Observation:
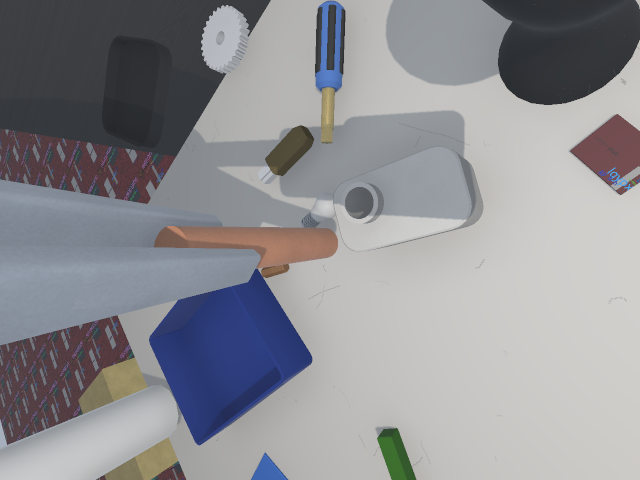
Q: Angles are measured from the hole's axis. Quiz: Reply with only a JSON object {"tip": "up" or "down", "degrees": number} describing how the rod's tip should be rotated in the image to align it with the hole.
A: {"tip": "up", "degrees": 2.1}
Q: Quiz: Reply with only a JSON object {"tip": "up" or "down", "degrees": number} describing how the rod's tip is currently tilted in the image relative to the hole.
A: {"tip": "down", "degrees": 2.1}
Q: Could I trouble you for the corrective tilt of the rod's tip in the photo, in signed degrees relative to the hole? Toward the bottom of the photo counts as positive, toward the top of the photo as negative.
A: -2.1°
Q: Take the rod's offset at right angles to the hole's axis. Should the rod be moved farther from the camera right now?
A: No
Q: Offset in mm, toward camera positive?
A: -16.7 mm
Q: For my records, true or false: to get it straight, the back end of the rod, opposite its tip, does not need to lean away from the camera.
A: False
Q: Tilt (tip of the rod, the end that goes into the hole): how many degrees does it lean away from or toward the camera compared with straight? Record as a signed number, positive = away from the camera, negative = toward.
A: 3.8°
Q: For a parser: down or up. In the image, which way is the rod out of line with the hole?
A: down
